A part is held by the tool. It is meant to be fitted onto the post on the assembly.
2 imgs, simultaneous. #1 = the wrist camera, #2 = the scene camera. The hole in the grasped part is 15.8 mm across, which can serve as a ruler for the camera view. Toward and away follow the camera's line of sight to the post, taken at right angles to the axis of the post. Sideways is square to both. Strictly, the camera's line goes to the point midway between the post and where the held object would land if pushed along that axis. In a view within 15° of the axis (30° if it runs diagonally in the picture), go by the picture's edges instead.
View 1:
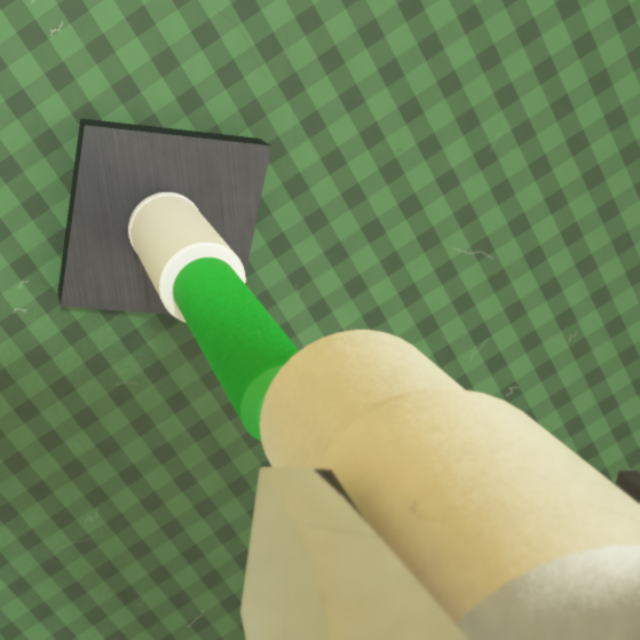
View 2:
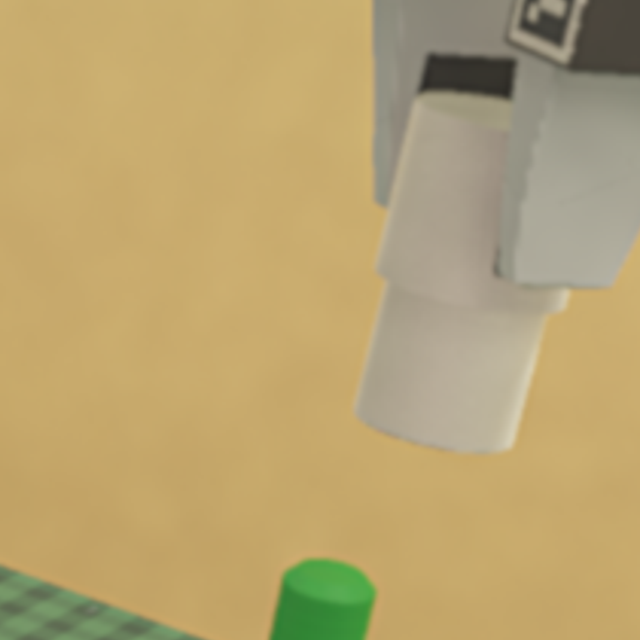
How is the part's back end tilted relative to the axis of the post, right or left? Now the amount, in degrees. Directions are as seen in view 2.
1° right
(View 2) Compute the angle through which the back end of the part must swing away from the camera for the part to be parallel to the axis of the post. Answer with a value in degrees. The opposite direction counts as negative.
-4
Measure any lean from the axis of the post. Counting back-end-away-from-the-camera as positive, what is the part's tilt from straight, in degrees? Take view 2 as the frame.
4 degrees
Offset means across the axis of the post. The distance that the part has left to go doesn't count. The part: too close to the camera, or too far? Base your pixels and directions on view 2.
Too far
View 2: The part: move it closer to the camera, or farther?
Closer
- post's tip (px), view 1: [288, 411]
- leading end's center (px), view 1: [351, 416]
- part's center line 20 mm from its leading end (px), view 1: [422, 503]
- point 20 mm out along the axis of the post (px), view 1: [339, 486]
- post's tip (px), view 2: [332, 571]
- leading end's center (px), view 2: [431, 427]
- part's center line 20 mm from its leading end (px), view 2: [465, 299]
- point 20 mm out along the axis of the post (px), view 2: [359, 449]
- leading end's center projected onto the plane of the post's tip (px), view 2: [399, 565]
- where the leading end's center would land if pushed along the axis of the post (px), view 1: [289, 340]
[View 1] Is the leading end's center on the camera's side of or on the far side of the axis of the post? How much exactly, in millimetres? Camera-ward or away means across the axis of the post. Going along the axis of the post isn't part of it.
10.6 mm to the camera's side
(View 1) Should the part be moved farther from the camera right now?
Yes
